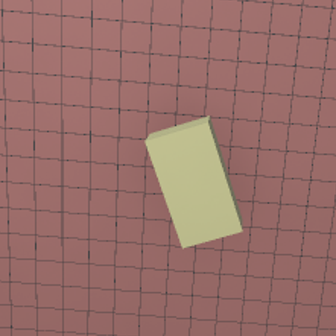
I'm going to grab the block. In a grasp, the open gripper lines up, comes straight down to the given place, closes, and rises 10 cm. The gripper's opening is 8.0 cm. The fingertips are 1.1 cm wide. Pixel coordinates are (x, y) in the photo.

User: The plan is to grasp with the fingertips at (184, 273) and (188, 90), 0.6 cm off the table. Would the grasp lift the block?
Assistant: Yes
